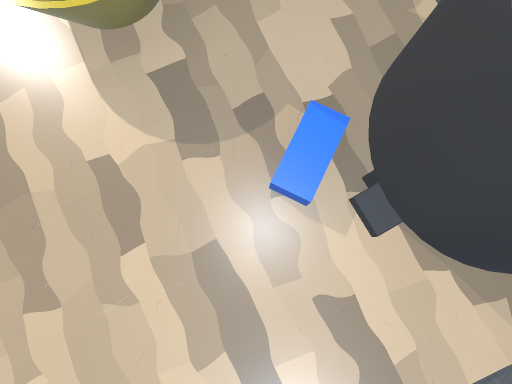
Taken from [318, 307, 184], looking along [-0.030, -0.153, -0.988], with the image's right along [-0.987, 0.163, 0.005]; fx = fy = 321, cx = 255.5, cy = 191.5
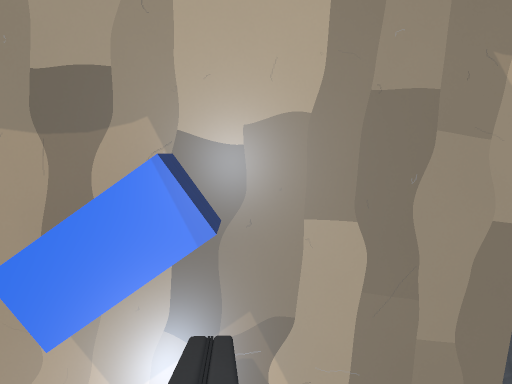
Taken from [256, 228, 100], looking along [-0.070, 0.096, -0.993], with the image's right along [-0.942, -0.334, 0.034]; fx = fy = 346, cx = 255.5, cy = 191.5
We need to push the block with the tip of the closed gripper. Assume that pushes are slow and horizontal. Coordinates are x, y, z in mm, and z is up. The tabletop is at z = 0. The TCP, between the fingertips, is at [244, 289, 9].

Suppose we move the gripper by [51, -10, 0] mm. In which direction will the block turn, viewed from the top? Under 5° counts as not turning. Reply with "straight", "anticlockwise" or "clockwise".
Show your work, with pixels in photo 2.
The push goes from [211, 372] to [43, 284].
In photo 2, it goes mostly left.
The center of mass is at [113, 246].
The push's line passes below the center of mass.
Pushing left, below the center of mass, turns it clockwise.
Answer: clockwise

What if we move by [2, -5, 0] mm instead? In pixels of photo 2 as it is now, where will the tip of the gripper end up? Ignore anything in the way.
[210, 353]
